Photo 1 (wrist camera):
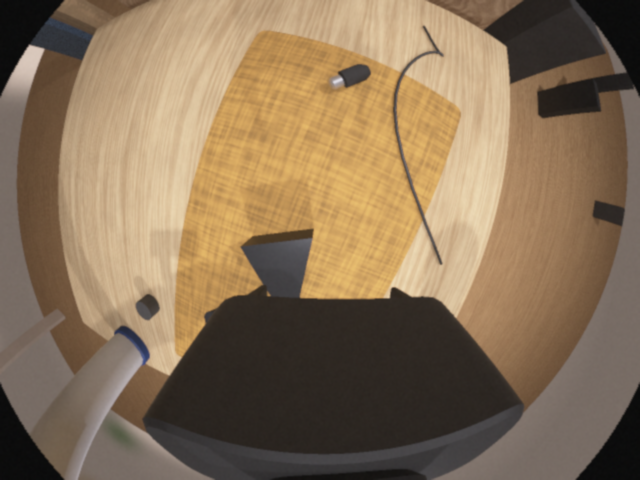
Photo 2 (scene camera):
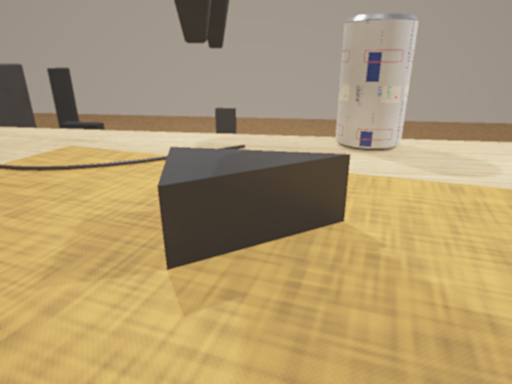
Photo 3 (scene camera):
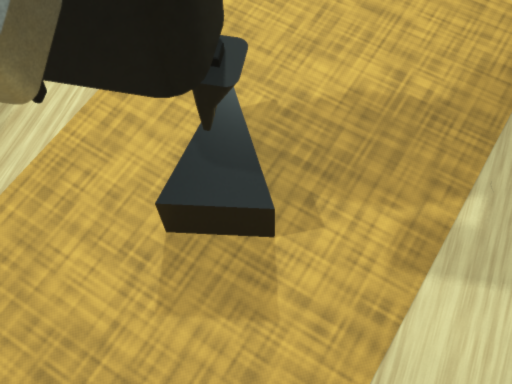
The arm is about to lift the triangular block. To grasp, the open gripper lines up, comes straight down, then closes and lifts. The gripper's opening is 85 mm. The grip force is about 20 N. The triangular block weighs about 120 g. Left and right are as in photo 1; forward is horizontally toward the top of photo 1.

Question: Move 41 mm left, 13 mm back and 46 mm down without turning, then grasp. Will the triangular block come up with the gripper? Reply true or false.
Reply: false

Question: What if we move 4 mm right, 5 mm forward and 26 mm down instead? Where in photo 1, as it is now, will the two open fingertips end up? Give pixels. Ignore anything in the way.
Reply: [278, 268] and [386, 270]

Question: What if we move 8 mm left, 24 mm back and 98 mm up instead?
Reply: [214, 439] and [416, 444]
